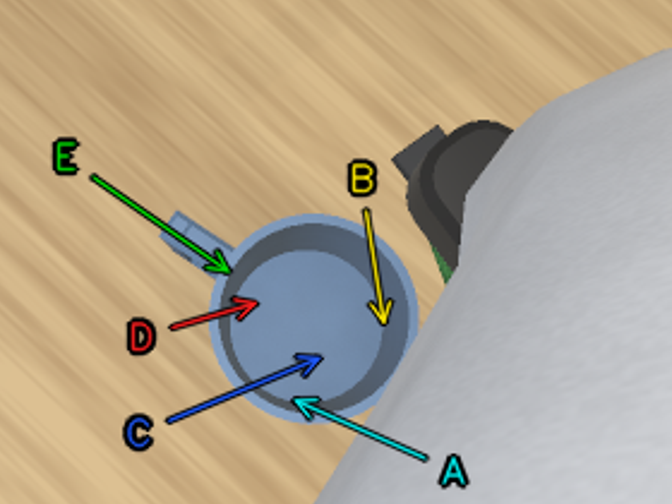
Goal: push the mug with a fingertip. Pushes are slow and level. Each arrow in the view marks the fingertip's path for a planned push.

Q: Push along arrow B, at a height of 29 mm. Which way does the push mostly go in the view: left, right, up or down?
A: down

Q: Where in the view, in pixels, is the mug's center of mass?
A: [296, 314]

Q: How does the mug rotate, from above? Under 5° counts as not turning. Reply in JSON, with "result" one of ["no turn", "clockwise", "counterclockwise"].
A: {"result": "clockwise"}
